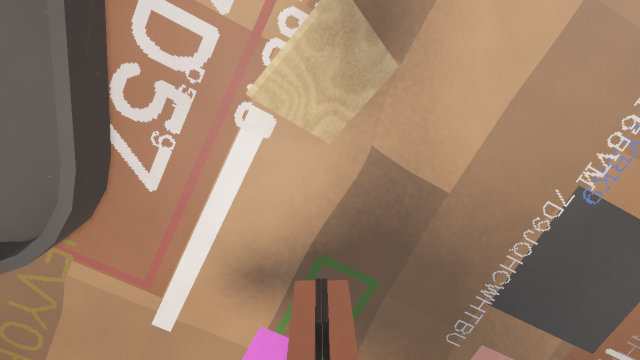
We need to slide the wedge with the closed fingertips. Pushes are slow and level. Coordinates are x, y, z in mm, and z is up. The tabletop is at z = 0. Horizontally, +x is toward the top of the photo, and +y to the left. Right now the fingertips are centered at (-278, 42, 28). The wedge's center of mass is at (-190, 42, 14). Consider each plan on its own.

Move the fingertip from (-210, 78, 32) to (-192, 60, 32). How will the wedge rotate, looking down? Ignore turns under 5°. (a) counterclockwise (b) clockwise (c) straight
b

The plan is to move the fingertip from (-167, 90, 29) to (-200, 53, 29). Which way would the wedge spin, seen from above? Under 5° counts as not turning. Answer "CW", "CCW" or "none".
CCW

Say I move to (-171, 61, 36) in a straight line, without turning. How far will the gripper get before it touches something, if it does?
About 70 mm
